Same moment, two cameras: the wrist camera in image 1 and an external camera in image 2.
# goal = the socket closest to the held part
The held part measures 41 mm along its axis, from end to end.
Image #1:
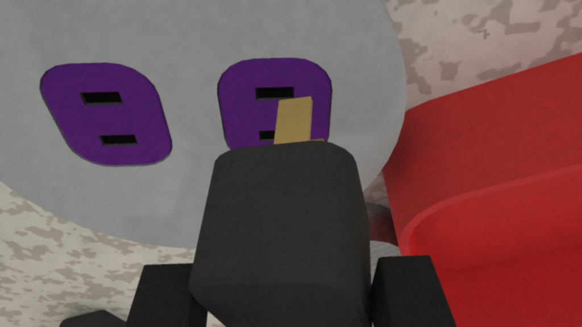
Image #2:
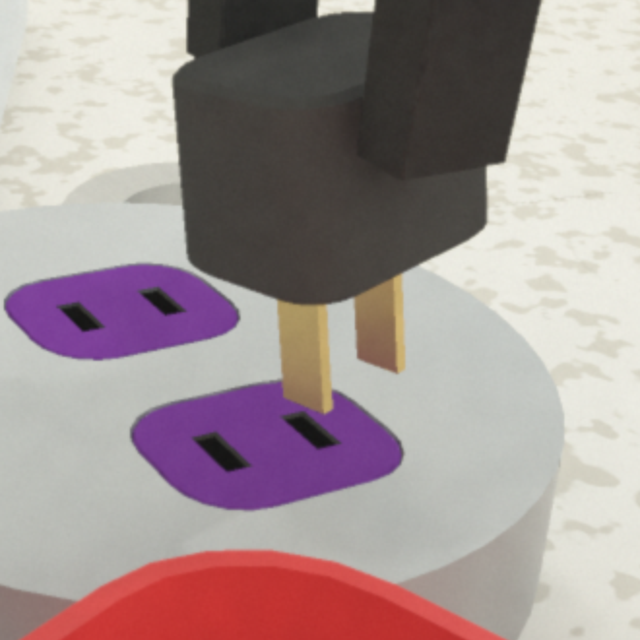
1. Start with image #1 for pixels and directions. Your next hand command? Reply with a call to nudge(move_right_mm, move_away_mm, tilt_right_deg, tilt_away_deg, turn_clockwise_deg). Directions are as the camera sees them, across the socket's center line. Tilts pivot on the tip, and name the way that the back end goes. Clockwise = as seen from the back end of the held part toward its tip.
nudge(-5.8, 6.3, 6, -6, 13)
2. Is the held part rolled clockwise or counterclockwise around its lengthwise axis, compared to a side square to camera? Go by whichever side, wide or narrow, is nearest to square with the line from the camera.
Counterclockwise
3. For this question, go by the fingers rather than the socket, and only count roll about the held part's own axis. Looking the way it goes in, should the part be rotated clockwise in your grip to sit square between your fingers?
Yes
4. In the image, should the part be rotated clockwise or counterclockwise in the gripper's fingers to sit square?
clockwise
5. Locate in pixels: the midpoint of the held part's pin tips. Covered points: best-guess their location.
(303, 121)
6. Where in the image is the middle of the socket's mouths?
(275, 115)
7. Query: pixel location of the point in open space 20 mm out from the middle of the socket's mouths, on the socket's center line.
(276, 182)
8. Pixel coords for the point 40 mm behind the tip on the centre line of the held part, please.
(288, 317)
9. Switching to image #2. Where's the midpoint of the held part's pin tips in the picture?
(345, 385)
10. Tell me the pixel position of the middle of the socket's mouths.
(266, 440)
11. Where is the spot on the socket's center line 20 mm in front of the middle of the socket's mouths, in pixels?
(281, 291)
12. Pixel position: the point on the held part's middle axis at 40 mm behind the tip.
(328, 57)
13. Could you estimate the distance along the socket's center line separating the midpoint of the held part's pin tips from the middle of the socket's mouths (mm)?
9 mm
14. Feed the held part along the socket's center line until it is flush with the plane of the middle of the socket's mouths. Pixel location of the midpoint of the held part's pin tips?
(337, 452)
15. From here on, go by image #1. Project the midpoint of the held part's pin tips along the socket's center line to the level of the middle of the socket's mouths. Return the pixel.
(301, 93)
